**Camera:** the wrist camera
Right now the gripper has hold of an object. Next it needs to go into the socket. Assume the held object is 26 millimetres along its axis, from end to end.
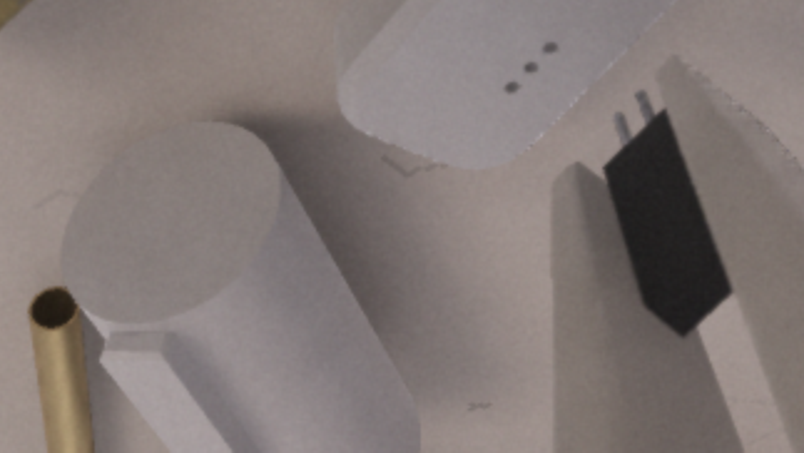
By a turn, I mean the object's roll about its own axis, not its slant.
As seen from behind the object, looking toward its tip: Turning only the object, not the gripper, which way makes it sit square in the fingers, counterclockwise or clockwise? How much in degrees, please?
counterclockwise, 3 degrees
